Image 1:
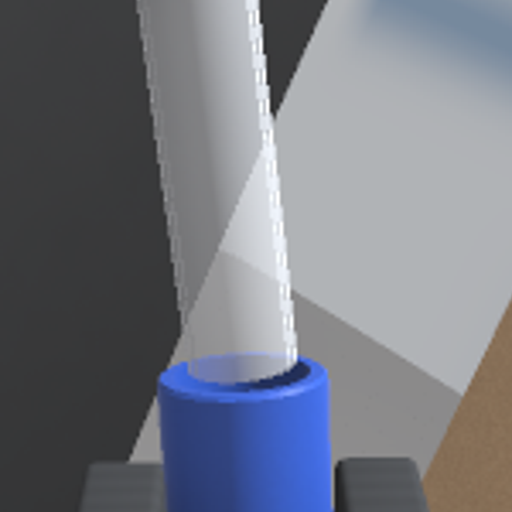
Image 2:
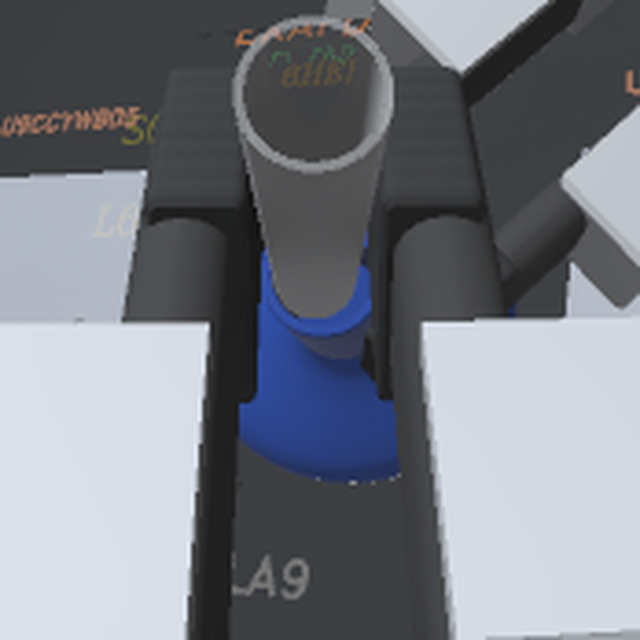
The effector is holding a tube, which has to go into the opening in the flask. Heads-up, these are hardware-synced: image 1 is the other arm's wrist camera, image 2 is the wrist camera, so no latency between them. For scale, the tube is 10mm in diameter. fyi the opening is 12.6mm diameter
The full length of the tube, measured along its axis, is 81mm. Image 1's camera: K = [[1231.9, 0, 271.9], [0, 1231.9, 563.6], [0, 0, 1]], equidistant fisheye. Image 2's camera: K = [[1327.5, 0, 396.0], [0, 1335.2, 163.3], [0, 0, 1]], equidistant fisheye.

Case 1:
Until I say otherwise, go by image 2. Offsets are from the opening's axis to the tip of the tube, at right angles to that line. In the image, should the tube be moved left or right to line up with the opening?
Right
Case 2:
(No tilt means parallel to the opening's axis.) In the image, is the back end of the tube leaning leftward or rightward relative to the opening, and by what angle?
Rightward, 6°
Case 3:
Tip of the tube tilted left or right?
Left
